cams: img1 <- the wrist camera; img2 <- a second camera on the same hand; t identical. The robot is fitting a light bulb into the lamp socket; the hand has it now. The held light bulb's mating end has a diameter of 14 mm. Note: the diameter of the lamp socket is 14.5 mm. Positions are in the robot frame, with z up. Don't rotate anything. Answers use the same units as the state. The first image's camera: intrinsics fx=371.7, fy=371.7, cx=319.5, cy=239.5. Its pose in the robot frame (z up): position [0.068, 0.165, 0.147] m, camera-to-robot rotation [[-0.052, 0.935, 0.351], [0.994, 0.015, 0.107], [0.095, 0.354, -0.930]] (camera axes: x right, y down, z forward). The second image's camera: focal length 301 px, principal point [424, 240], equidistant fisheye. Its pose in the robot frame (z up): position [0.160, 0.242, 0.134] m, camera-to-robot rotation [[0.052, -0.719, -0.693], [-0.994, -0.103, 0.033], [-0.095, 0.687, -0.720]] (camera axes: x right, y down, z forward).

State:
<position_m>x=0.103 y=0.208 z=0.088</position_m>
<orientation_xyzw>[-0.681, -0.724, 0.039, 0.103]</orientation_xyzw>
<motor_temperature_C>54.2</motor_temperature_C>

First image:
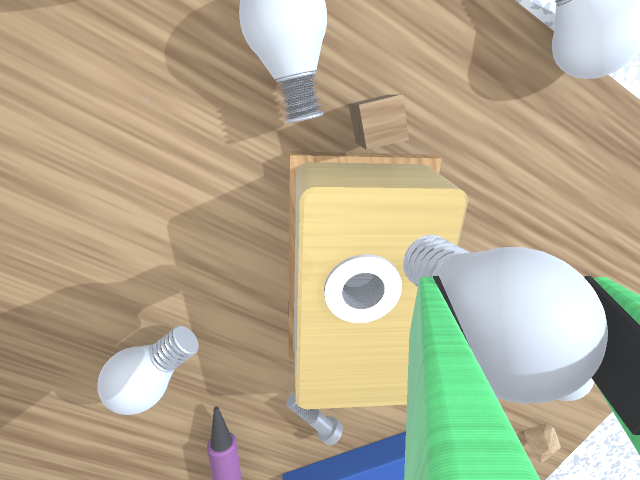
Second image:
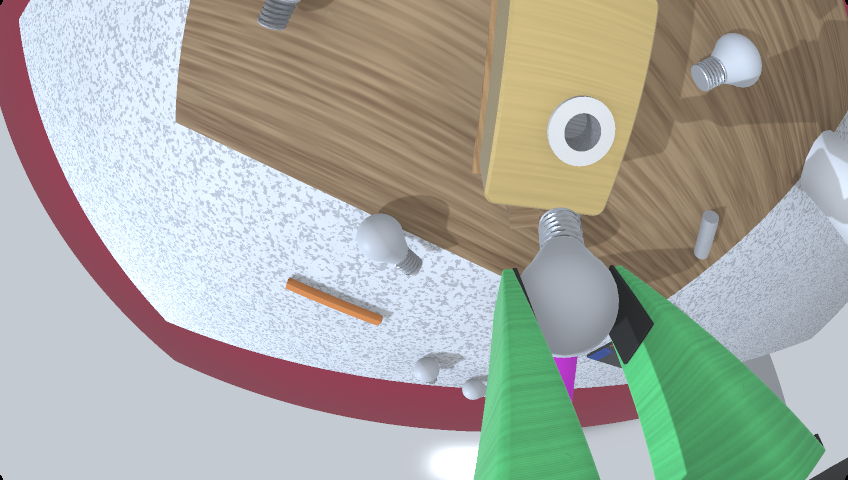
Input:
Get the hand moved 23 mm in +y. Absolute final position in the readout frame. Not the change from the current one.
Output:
x=0.103 y=0.231 z=0.088

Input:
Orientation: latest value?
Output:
[-0.681, -0.724, 0.039, 0.103]
